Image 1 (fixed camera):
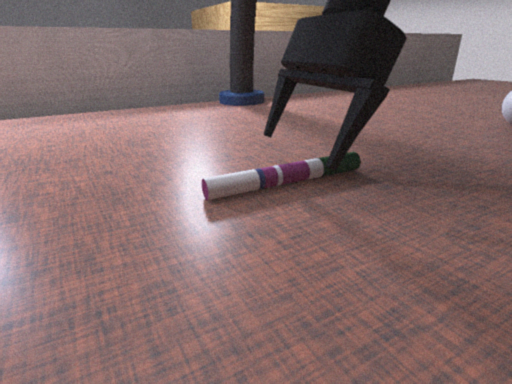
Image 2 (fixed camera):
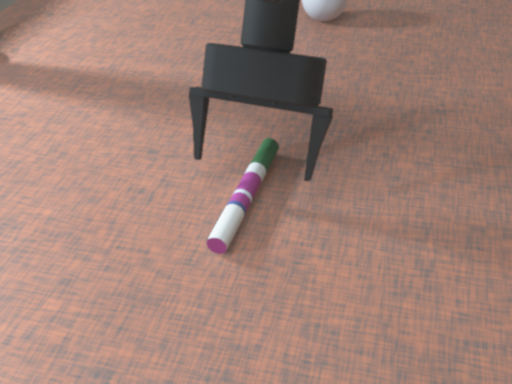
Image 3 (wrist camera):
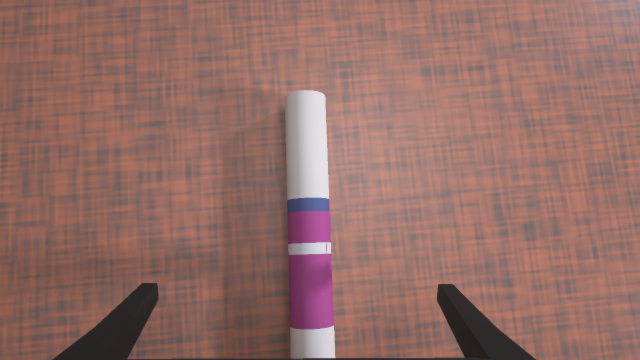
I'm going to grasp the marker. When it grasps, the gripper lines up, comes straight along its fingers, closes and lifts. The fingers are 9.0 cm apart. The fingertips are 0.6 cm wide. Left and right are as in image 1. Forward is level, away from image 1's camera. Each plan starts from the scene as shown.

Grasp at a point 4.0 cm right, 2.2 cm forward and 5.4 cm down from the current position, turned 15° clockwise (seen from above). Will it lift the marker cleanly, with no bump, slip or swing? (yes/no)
no

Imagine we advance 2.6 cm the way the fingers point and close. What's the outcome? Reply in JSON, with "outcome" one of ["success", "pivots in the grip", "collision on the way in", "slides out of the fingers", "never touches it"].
{"outcome": "success"}

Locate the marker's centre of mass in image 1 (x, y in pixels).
[287, 173]
